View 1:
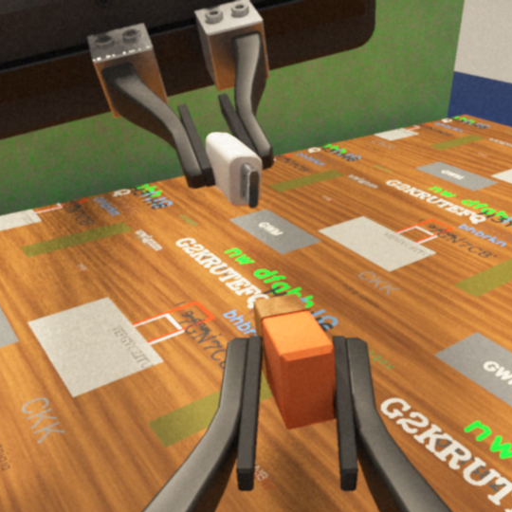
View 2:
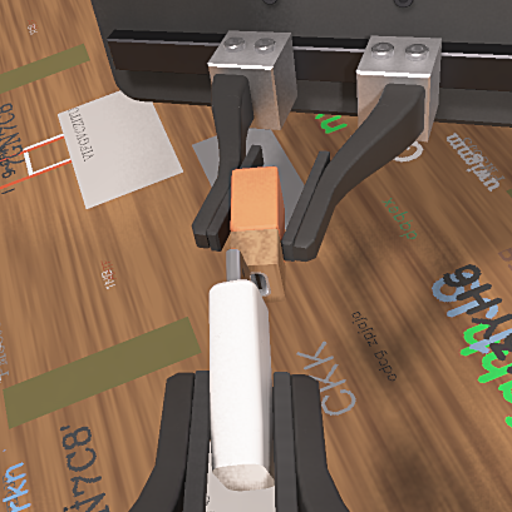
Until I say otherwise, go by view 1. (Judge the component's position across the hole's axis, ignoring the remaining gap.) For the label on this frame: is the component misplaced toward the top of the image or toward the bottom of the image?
Top
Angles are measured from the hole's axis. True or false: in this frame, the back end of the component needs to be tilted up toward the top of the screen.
False
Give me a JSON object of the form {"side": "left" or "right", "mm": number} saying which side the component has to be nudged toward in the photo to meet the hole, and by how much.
{"side": "right", "mm": 2.3}
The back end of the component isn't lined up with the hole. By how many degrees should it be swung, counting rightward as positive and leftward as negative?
+3°
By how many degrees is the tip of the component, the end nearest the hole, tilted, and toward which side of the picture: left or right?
3° to the right
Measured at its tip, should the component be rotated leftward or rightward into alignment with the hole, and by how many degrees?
Leftward, 3°
